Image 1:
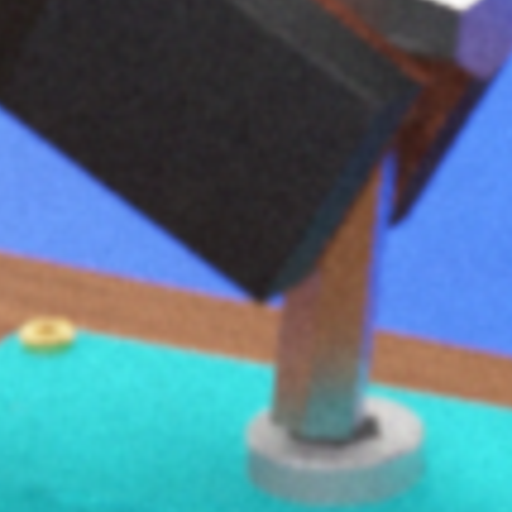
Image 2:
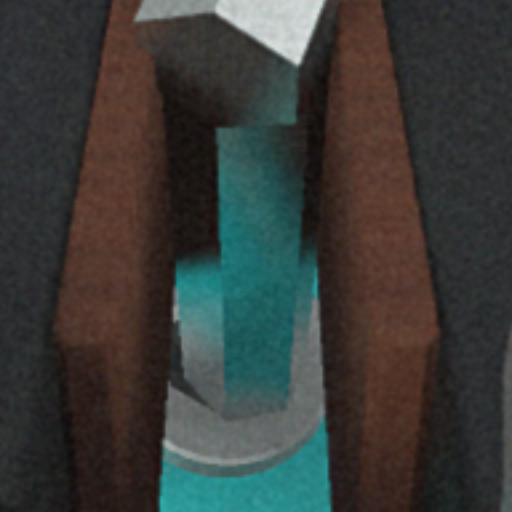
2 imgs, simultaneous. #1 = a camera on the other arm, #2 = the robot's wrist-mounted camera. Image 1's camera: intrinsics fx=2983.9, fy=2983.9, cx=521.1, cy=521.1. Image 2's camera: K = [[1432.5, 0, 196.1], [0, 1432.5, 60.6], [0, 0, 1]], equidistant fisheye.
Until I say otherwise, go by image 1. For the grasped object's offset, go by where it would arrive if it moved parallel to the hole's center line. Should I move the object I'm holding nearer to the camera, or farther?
I should move it farther.

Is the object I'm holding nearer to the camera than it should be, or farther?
It's nearer than it should be.

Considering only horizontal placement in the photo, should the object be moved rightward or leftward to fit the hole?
It should be moved rightward.

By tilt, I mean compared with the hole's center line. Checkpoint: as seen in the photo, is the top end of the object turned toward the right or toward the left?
right

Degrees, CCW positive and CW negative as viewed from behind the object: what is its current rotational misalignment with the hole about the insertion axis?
-18°

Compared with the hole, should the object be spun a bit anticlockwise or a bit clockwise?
anticlockwise
